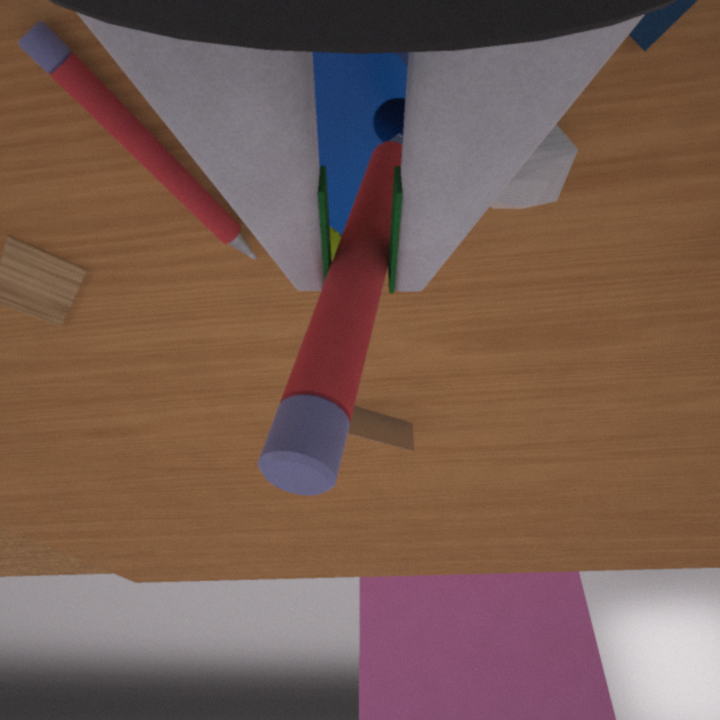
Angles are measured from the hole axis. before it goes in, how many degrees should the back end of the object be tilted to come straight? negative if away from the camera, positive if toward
-7°

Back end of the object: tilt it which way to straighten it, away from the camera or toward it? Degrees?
Away from the camera, 7°

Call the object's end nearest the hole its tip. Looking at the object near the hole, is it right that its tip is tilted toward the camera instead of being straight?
No

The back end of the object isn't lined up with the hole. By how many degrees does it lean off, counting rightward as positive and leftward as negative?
-9°

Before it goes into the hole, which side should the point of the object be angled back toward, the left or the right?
It should be angled back toward the left.
